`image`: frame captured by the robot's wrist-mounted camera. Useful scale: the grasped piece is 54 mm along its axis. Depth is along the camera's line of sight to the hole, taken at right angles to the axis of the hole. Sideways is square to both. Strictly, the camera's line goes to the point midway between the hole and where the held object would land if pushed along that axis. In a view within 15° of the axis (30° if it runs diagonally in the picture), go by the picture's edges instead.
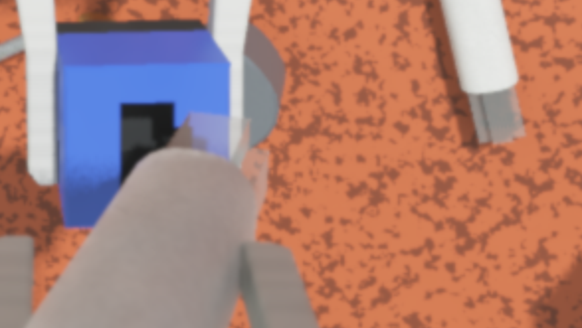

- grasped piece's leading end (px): (217, 164)
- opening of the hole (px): (147, 147)
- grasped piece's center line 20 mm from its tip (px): (181, 236)
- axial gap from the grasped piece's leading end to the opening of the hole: 0.0166 m
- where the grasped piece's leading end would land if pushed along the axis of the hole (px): (192, 115)
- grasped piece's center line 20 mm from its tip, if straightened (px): (258, 242)
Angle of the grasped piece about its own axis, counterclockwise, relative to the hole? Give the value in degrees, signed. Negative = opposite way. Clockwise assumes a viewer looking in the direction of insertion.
-2
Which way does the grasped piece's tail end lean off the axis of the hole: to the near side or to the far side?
near side
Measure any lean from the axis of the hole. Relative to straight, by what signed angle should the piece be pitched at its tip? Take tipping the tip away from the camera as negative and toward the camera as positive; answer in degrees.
+9°
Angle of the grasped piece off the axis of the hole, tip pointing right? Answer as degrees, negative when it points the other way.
19
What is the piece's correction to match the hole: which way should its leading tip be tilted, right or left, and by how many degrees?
Left, 19 degrees
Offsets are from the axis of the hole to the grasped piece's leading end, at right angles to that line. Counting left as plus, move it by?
6.8 mm
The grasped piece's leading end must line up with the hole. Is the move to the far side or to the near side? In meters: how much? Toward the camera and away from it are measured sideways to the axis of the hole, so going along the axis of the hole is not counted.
0.0016 m to the far side
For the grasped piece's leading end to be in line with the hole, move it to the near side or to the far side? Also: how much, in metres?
0.0016 m to the far side
